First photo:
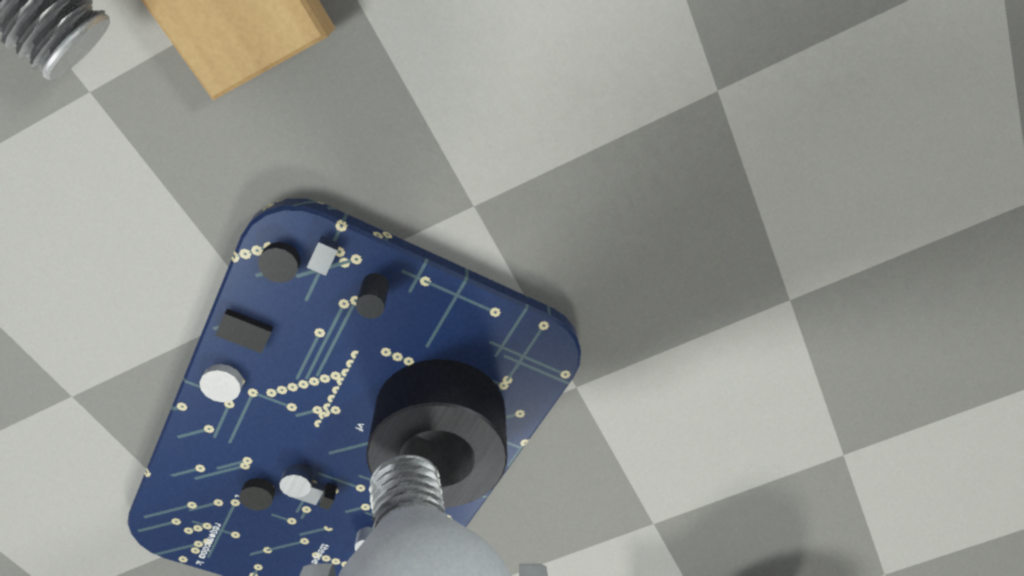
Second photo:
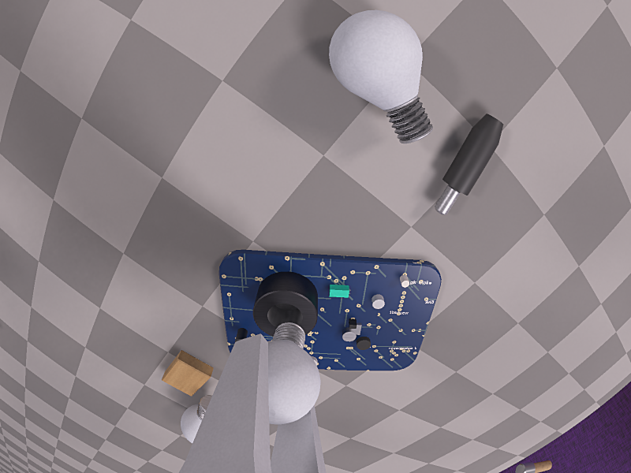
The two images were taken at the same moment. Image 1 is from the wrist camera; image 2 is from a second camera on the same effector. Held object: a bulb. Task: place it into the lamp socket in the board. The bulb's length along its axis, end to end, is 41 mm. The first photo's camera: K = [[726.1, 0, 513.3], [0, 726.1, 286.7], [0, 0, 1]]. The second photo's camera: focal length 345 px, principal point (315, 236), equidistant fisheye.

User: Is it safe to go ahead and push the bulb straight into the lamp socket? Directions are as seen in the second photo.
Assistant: Not yet. Tilt the bulb's back end 5 degrees to the right and 9 degrees further from the camera, pivoting on its leading end. Shift the bulb 3 mm to the left and 5 mm nearer to the camera. Then guide it straight in.
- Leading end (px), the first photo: (404, 479)
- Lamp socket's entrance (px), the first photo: (437, 459)
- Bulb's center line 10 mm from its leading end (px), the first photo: (410, 523)
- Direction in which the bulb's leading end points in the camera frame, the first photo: [-0.23, -0.49, 0.84]
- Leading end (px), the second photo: (290, 334)
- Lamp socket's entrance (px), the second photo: (284, 317)
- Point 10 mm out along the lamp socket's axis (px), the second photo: (282, 335)
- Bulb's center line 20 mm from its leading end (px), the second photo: (281, 367)
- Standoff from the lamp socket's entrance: 5 mm
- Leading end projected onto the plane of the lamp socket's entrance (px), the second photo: (291, 326)
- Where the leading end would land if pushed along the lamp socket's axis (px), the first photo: (406, 459)
